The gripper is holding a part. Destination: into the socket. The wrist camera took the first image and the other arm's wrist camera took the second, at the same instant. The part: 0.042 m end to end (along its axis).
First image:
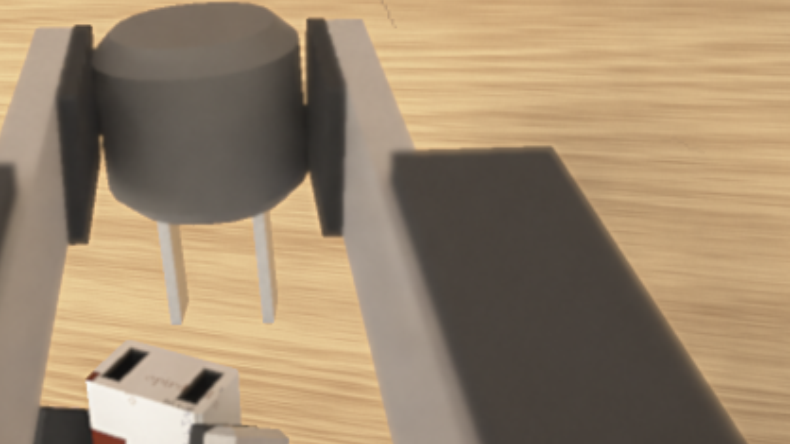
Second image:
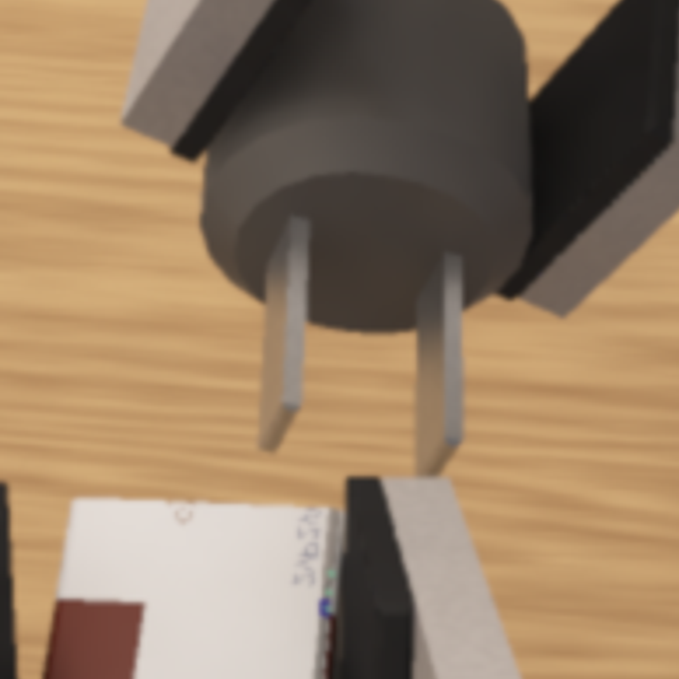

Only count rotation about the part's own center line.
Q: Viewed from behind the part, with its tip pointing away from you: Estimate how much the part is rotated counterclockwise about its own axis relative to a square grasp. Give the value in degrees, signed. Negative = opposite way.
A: -9
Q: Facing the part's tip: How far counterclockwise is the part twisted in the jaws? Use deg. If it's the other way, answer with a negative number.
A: +9
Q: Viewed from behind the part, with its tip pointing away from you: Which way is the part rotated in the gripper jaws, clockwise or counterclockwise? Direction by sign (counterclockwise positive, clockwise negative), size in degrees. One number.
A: -9
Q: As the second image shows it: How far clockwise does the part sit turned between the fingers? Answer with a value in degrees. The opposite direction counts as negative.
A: -9
